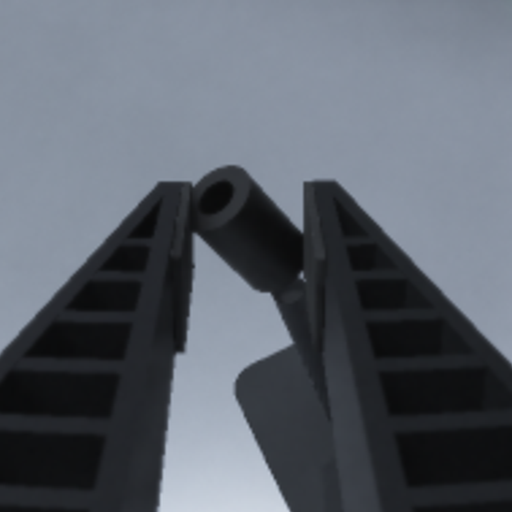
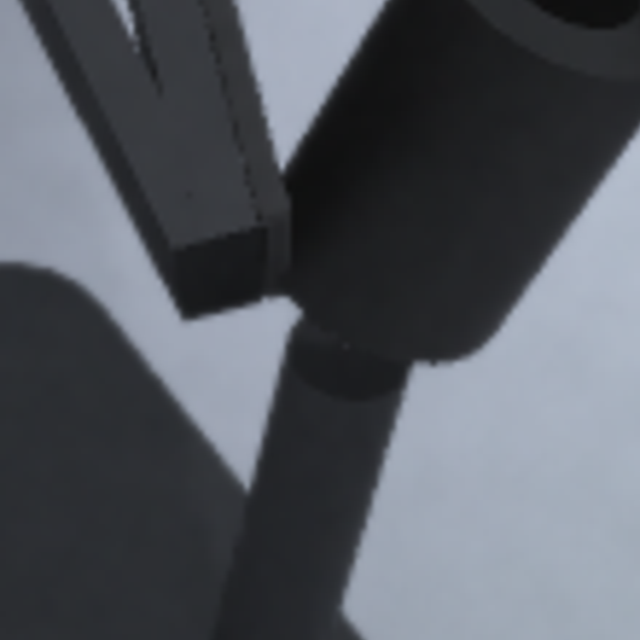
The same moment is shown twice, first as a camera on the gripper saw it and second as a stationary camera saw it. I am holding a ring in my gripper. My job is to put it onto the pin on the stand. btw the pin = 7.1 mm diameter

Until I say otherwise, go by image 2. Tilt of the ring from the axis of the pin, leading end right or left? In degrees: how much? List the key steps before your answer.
Leading end at [379, 266]
10 mm back along its center line: [462, 139]
If it were straight, that would be at [413, 140]
The difference has a component of 46.8 px right
At about 19.57 px/mm, that's 46.8 / 19.57 = 2.4 mm
Its upper end leans asin(2.4 / 10) = 14° that way, so its leading end points left
So: Left, 14 degrees
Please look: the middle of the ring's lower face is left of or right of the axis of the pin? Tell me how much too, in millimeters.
Right, 0.3 mm
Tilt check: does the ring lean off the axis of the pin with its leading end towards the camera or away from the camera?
Towards
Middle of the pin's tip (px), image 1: [288, 289]
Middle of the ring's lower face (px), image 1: [278, 261]
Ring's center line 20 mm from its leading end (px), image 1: [222, 203]
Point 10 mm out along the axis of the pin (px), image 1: [275, 259]
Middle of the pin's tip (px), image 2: [350, 351]
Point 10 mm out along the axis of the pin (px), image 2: [382, 232]
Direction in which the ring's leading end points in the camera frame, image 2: [-0.27, 0.58, 0.77]
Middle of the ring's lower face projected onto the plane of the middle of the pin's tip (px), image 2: [352, 362]
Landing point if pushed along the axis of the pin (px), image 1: [288, 286]
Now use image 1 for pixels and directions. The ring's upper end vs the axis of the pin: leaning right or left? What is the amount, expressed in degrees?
Left, 15 degrees
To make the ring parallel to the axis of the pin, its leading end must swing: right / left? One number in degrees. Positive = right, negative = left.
-15
